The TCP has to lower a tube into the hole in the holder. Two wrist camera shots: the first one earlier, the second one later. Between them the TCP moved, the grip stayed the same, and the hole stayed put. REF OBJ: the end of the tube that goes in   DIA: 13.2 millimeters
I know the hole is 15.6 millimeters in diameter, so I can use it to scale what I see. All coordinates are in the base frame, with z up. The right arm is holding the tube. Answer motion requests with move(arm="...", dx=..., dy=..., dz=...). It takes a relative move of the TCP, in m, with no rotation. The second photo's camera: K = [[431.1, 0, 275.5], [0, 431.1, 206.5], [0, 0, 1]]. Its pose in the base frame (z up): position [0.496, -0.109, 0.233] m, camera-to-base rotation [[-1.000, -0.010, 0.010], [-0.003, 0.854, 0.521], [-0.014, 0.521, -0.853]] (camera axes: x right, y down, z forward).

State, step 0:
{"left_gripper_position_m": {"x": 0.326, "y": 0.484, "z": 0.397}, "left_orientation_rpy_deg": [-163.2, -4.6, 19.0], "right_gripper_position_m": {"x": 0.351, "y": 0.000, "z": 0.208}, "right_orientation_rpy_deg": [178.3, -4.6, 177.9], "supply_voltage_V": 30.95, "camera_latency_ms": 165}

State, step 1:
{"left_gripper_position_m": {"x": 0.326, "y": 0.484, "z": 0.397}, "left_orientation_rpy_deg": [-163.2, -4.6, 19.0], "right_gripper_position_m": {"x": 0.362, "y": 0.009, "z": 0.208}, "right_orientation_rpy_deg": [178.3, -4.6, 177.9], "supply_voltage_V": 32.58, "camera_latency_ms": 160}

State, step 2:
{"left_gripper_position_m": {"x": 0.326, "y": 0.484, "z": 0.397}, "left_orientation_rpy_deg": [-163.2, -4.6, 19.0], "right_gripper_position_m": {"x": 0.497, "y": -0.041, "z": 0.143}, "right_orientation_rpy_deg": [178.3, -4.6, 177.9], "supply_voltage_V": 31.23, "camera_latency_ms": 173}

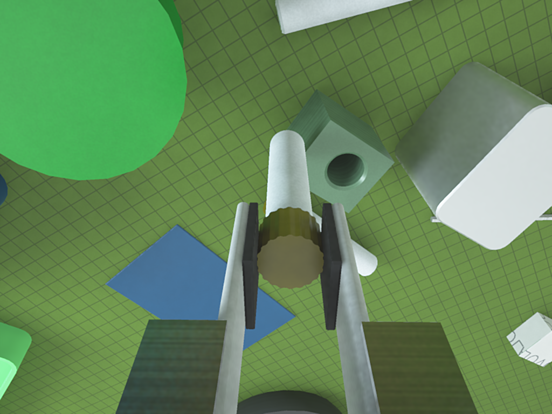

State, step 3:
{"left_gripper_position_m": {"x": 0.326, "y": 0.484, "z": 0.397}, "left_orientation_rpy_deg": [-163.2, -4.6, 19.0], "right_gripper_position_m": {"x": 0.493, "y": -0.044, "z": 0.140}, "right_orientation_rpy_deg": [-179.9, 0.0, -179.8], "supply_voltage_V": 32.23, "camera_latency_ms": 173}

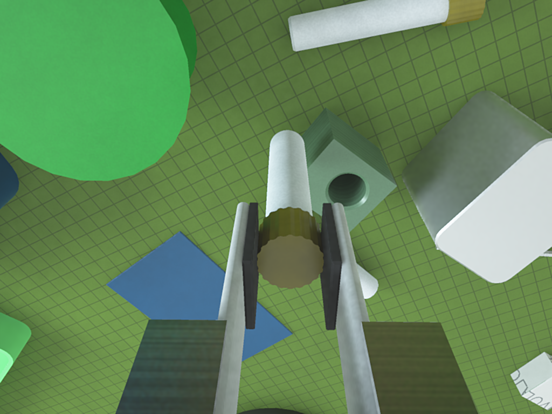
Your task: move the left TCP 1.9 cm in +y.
move(arm="left", dx=0.000, dy=0.019, dz=0.000)
